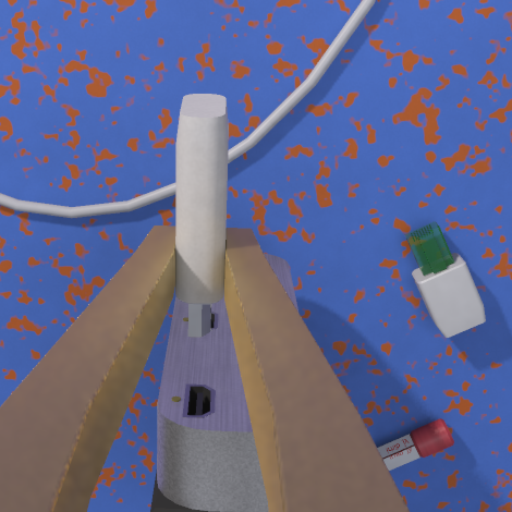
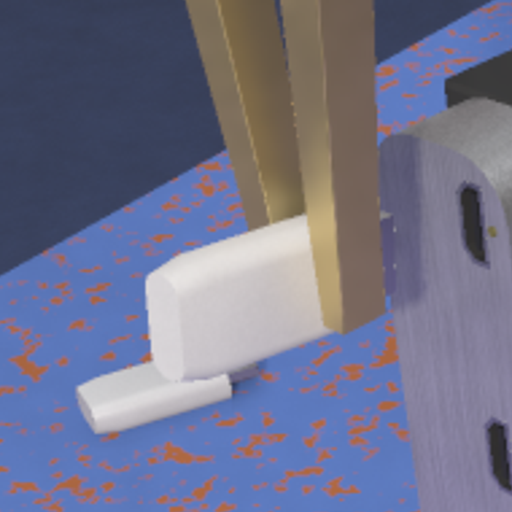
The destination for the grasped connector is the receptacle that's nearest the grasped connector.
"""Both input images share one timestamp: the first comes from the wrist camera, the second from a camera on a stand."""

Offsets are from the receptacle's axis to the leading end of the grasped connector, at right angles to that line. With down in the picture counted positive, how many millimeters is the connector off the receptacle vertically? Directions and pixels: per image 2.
-2.5 mm
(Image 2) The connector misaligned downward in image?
No
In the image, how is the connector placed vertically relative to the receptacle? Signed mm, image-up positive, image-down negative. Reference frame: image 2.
+2.5 mm
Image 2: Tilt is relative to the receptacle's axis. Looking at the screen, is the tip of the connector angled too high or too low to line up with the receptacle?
Too low
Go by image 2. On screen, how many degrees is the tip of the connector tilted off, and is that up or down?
6°, down
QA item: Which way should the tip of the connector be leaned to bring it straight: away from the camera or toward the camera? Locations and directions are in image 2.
The tip should be leaned 4° toward the camera.
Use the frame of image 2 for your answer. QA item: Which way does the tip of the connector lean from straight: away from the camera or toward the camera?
The tip leans 4° away from the camera.
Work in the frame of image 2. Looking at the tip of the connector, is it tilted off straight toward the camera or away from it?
Away
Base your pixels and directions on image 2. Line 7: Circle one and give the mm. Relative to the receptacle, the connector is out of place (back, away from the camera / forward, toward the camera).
Forward, toward the camera, 1.8 mm
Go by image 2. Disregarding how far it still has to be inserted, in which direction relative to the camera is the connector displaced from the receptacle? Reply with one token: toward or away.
toward
